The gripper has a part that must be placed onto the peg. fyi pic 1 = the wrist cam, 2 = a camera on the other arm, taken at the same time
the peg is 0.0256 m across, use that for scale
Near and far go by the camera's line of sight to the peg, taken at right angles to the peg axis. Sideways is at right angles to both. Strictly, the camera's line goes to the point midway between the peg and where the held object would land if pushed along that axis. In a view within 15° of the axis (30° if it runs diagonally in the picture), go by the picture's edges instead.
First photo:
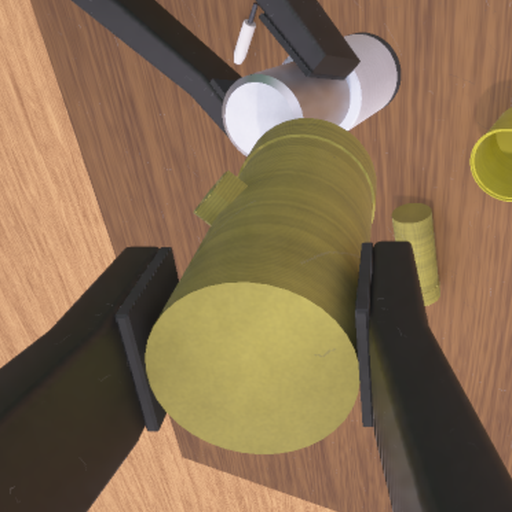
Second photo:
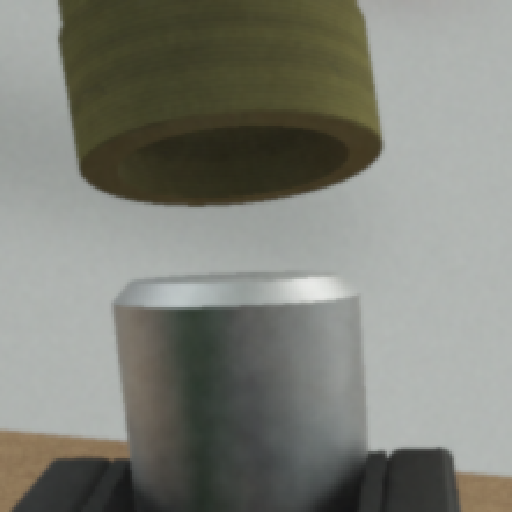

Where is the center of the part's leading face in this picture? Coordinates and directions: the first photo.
[311, 182]
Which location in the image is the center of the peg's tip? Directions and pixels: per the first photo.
[259, 121]
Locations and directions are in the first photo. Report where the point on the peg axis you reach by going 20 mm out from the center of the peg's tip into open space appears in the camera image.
[228, 135]
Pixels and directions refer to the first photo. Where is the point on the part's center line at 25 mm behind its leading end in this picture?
[300, 218]
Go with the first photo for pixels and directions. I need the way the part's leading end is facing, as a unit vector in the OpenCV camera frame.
[-0.01, -0.52, 0.86]
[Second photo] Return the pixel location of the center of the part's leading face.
[235, 164]
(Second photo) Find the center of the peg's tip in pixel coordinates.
[236, 277]
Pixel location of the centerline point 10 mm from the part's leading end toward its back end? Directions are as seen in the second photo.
[223, 81]
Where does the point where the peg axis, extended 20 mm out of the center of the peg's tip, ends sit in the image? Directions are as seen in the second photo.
[218, 71]
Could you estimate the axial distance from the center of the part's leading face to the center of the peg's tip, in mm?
12 mm
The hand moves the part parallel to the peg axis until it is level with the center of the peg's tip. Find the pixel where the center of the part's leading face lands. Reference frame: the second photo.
[244, 267]
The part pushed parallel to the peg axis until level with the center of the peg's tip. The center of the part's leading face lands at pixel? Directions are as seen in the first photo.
[325, 171]
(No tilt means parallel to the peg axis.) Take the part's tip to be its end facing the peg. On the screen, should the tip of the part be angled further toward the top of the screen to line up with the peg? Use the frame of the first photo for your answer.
No
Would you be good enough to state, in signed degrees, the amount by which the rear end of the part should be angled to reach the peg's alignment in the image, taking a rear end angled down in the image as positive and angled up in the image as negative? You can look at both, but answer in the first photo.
-11°
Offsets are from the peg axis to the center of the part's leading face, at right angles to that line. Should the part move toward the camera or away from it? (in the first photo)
away
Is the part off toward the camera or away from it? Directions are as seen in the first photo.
toward
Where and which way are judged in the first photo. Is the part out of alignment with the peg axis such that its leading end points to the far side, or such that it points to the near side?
far side
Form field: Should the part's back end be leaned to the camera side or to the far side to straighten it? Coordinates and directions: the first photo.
The back end should be leaned 10° to the far side.
